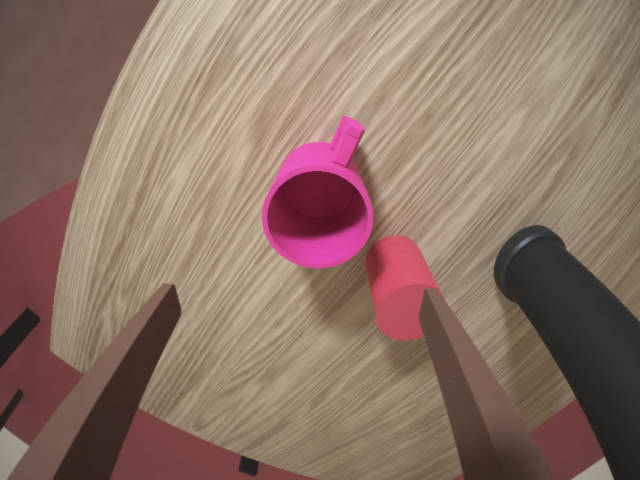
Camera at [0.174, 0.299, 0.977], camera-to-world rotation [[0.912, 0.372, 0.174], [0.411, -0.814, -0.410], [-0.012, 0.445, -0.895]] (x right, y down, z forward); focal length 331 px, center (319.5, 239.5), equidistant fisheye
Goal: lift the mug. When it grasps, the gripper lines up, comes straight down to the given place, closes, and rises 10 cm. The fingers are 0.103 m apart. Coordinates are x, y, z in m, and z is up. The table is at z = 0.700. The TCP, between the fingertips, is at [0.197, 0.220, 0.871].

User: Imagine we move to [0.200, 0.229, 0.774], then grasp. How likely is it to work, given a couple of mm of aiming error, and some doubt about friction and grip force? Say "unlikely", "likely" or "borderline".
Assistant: likely

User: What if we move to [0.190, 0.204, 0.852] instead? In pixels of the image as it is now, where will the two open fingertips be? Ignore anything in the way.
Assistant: [171, 294] and [379, 300]

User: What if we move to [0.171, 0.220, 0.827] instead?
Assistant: [164, 231] and [357, 233]

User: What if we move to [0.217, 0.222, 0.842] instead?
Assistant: [234, 275] and [439, 277]

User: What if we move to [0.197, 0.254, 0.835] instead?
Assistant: [221, 199] and [438, 202]
